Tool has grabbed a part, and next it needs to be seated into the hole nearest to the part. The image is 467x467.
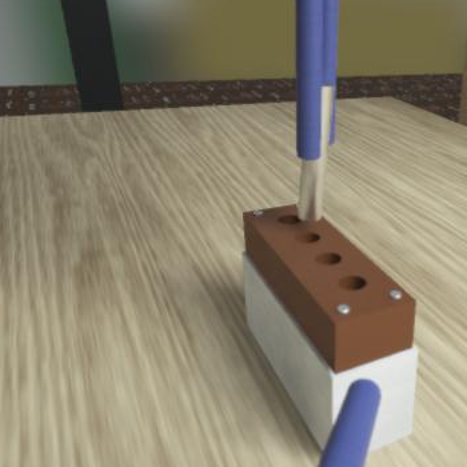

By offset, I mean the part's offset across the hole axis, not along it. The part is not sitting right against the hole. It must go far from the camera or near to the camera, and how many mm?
Near to the camera, by 7.2 mm.
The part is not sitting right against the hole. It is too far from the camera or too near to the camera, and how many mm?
Too far from the camera, by 7.2 mm.
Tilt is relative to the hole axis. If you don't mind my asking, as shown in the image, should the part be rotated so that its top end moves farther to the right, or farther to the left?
Its top end should move 6° farther to the left.
